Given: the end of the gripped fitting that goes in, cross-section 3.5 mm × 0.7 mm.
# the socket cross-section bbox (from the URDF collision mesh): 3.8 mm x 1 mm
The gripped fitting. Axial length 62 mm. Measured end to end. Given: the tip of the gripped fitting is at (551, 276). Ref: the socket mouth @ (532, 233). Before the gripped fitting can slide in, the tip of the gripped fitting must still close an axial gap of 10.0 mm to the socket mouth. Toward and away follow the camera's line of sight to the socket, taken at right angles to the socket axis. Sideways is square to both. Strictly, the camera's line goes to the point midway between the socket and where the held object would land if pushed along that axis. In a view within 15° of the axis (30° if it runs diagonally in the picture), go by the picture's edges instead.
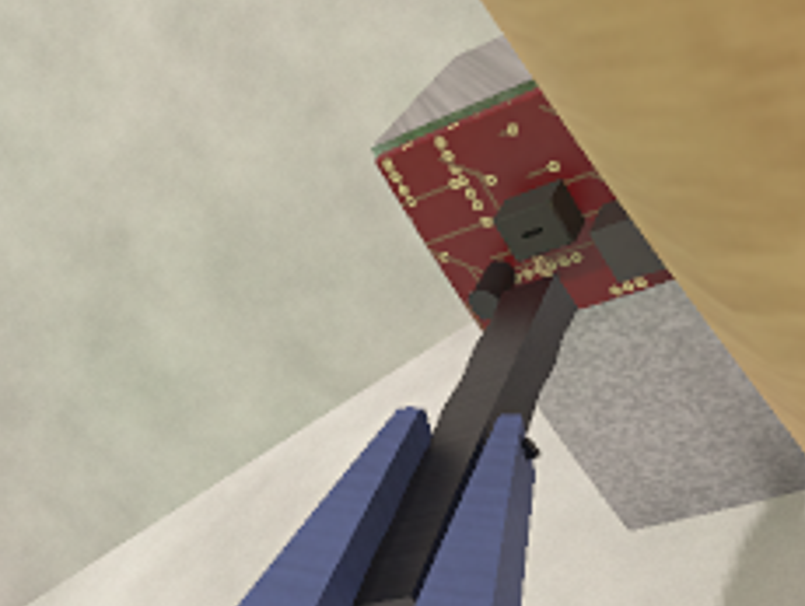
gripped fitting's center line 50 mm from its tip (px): (433, 535)
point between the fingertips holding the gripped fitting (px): (470, 433)
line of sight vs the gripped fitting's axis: 38°
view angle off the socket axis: 37°
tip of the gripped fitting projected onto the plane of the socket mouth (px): (569, 239)

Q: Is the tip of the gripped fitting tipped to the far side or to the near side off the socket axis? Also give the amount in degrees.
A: 0°

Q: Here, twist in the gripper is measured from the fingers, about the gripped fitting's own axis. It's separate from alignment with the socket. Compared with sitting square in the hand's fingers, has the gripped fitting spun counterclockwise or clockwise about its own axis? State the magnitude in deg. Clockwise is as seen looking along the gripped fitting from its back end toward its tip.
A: Can't tell exactly from this view: probably between 8° clockwise and 36° counterclockwise. A closer look or another angle would help.

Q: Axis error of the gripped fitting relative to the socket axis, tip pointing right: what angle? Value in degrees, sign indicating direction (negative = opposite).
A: 0

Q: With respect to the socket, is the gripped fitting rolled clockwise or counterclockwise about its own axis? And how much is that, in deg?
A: Hard to tell from this view: probably between 33° clockwise and 11° counterclockwise. A closer look or another angle would help.

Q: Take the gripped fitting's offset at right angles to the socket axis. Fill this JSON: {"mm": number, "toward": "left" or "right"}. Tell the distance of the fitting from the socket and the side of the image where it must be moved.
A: {"mm": 5.4, "toward": "left"}

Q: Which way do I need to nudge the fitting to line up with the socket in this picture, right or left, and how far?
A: Left, 5.4 mm
